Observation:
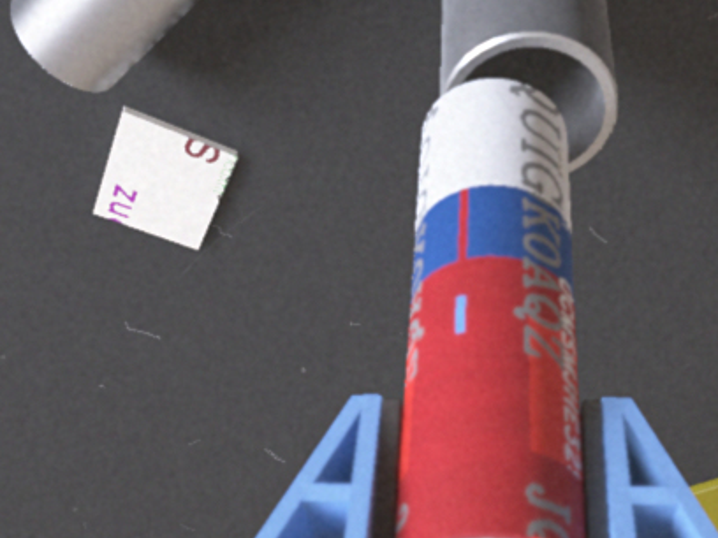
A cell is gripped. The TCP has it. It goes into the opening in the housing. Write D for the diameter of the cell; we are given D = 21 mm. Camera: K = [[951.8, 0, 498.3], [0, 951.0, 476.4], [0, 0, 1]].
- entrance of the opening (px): x=529, y=114
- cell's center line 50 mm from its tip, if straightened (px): x=501, y=423
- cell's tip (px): x=494, y=139
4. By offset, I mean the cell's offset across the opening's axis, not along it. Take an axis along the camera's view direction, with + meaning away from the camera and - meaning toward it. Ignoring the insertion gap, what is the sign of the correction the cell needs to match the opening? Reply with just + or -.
+
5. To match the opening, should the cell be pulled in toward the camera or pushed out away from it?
Pushed out
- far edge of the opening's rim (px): x=530, y=174
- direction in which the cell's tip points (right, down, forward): [0.00, -0.86, 0.50]
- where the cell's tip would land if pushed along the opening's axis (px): x=493, y=110
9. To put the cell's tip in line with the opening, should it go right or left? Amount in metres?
right, 0.005 m
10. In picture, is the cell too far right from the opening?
No
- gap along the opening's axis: 0.006 m
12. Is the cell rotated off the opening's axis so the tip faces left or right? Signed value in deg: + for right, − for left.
+1
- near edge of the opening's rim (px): x=527, y=46
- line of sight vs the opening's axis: 38°
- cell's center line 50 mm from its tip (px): x=491, y=425
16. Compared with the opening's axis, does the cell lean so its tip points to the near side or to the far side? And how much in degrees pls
near side, 1°
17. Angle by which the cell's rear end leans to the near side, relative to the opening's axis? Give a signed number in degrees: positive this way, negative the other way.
-1
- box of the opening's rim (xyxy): [453, 46, 605, 174]
